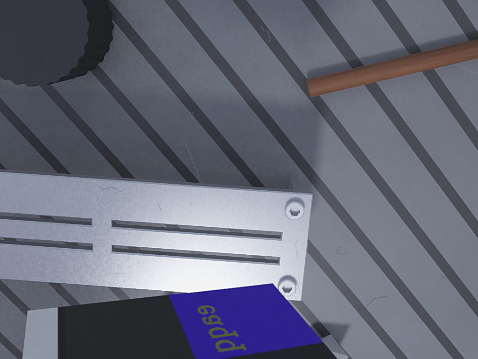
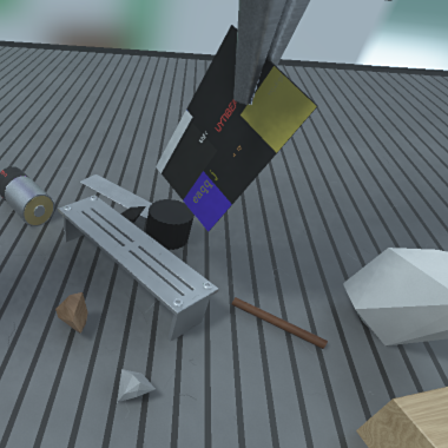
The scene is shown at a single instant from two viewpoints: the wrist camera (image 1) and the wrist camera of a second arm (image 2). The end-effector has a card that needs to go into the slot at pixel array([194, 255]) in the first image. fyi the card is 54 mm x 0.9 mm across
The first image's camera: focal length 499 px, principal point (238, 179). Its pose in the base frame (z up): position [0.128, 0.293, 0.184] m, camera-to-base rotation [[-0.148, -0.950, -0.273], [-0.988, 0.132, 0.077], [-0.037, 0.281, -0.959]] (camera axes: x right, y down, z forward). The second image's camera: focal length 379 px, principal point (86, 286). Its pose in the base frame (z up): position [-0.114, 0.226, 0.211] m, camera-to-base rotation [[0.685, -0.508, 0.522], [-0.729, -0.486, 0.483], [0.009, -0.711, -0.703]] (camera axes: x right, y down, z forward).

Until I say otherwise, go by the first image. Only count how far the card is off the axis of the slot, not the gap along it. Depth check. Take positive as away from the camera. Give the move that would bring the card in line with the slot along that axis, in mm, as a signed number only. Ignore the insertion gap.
+13

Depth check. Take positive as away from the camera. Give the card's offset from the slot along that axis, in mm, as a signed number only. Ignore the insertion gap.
-13

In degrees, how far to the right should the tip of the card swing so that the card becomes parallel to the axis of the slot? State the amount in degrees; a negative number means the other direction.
20.2
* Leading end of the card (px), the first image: (160, 297)
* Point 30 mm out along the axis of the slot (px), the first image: (181, 302)
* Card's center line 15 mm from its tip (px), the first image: (174, 334)
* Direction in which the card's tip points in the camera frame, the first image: [-0.33, -0.27, 0.91]
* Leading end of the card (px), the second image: (181, 198)
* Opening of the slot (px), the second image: (155, 271)
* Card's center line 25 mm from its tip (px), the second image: (201, 168)
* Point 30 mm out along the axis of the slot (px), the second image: (161, 236)
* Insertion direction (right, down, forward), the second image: [-0.01, 0.71, 0.70]
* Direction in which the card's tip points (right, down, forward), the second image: [-0.23, 0.46, 0.86]
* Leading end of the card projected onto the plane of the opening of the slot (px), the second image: (167, 262)
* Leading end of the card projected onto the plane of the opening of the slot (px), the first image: (190, 214)

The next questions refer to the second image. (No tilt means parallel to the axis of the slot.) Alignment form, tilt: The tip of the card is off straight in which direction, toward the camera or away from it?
The tip is off straight by 13.2° away from the camera.

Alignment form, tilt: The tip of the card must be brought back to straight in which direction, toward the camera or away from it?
The tip must be brought back 13.2° toward the camera.
